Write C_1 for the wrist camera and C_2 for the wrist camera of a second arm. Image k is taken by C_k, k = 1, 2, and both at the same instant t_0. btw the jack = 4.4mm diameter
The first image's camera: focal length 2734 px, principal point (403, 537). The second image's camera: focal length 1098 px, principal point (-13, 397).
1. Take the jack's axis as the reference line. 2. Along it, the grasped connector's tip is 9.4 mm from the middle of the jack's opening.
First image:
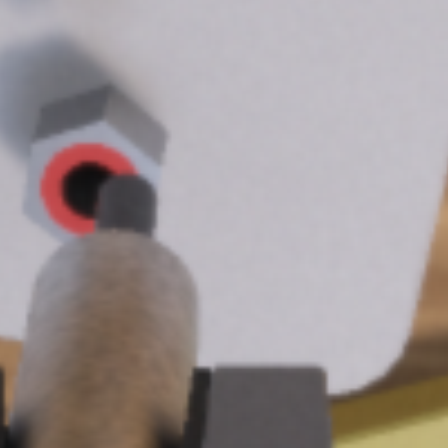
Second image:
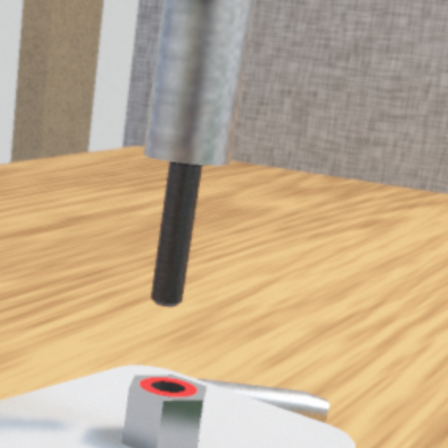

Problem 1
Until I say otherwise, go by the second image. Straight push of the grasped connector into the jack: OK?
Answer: Not yet. Move the grasped connector 1.7 mm to the right and 4.4 mm toward the viewer. Then guide it straight in.
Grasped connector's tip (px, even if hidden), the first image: (128, 197)
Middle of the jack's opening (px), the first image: (91, 190)
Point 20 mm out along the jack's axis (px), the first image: (66, 306)
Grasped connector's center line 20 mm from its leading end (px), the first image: (114, 321)
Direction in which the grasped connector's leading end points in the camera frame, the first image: [-0.04, -0.48, 0.87]
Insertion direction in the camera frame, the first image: [-0.02, -0.48, 0.87]
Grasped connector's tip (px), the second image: (165, 304)
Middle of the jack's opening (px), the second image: (168, 387)
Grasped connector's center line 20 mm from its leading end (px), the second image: (188, 141)
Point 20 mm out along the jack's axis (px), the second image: (190, 228)
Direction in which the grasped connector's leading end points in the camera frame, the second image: [-0.09, 0.94, 0.33]
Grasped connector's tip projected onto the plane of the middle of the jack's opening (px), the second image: (156, 374)
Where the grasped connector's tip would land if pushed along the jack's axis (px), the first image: (137, 147)
